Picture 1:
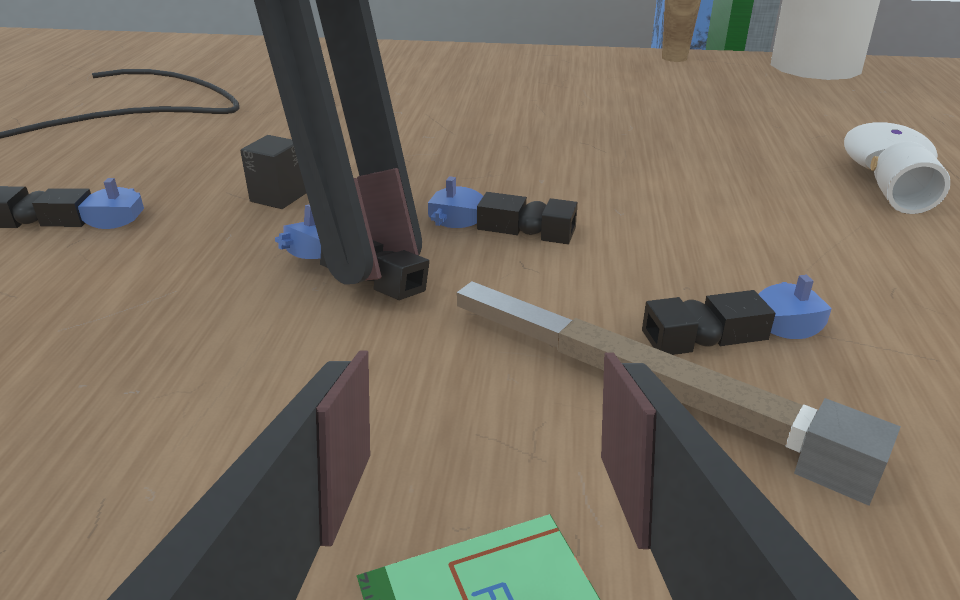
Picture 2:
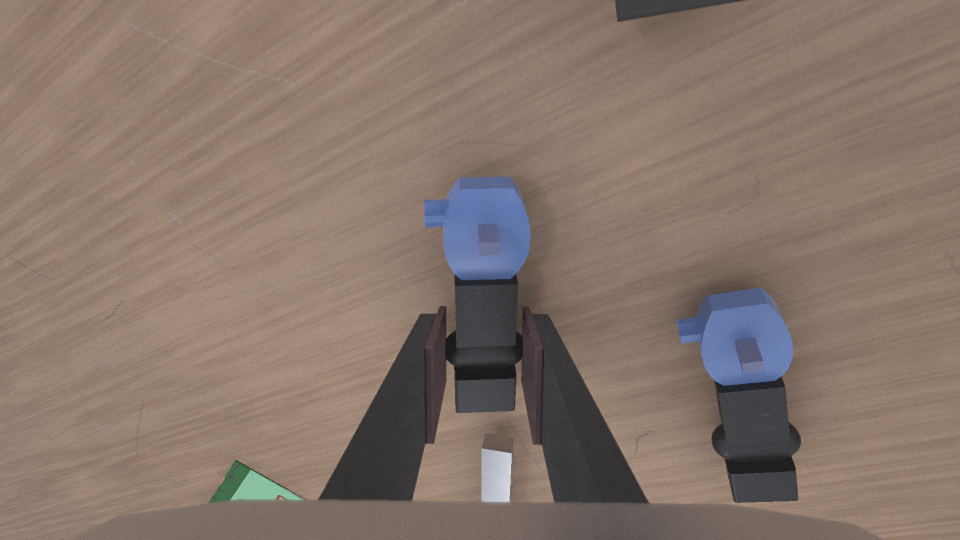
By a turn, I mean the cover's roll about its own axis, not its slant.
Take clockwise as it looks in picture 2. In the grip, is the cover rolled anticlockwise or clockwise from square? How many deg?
Anticlockwise, 4 deg
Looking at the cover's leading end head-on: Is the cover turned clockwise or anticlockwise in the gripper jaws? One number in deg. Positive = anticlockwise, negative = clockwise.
-4
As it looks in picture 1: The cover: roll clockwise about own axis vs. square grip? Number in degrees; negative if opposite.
+4
